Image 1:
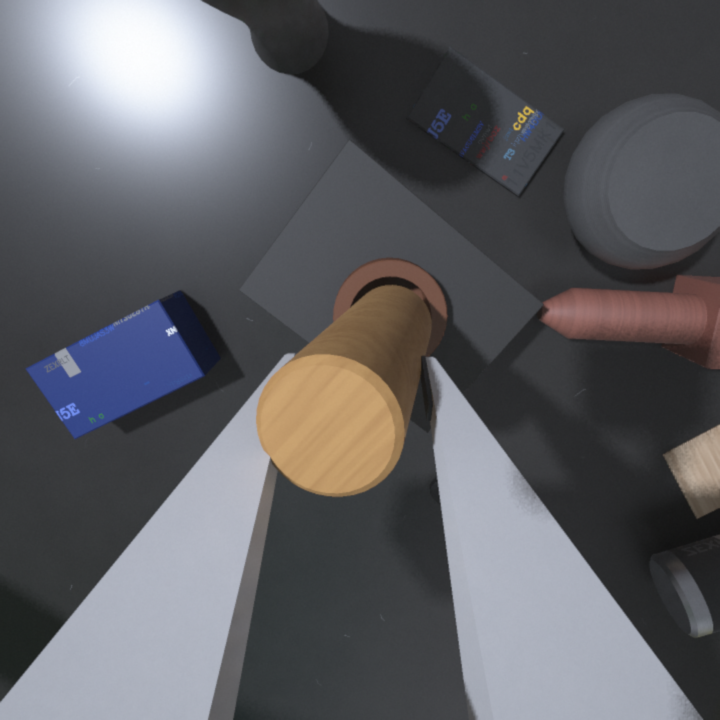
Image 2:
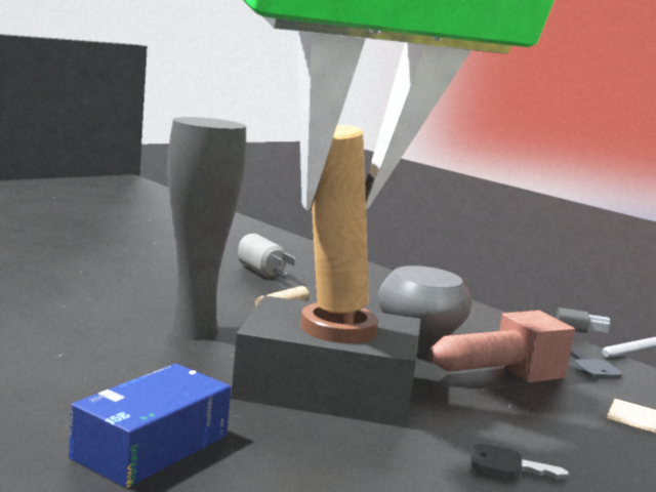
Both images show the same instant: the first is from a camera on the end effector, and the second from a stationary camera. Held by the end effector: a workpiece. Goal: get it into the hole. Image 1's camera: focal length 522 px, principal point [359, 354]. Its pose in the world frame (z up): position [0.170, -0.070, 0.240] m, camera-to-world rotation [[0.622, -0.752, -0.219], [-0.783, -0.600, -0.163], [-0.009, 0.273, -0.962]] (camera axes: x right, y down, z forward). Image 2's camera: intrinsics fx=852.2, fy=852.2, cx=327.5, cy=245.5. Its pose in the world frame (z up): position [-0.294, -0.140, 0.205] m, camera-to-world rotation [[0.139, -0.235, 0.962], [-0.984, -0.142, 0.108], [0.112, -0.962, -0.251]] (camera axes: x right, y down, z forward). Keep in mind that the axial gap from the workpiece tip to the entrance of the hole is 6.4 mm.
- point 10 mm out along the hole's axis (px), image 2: [342, 297]
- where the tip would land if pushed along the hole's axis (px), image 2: [341, 315]
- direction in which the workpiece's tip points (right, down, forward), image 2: [0.05, 0.94, 0.33]
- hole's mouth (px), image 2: [340, 314]
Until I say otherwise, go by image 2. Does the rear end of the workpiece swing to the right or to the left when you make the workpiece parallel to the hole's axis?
right
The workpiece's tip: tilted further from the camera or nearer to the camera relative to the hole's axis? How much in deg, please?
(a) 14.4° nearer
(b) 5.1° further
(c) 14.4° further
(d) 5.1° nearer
b
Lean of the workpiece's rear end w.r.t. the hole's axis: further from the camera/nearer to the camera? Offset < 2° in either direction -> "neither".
nearer
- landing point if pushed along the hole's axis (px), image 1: [391, 320]
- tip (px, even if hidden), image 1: [392, 324]
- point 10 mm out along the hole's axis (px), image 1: [391, 323]
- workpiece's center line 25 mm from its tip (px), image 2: [341, 260]
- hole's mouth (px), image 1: [390, 317]
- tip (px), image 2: [343, 304]
